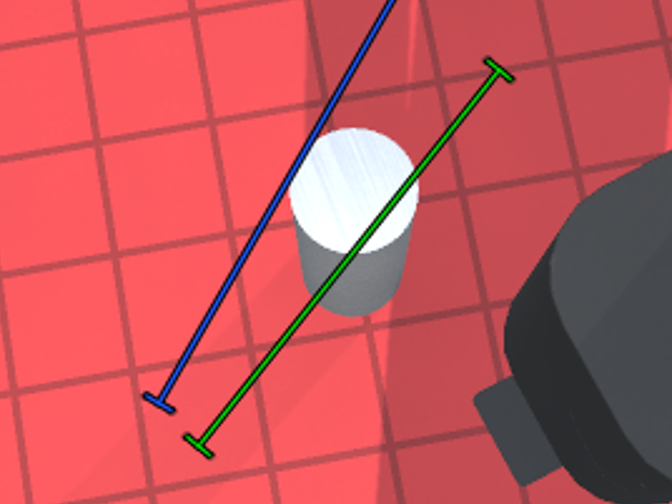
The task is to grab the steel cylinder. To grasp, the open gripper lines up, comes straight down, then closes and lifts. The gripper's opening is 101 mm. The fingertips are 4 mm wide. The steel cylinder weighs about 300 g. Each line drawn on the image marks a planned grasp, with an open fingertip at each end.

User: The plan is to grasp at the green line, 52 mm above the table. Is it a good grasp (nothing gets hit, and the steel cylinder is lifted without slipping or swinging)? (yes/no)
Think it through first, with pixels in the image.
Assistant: Open fingertips: (198, 446) and (499, 70)
Way in: clear.
The fingers overlap it by 31 mm from their tips.
Width at the pads: 25 mm
Once gripped, the pads press on it about 5° from head-on.
Weight: about 300 g
Center of mass: (353, 233), 4 mm horizontally from the middle of where it's gripped
The pads can hold that.
Answer: yes
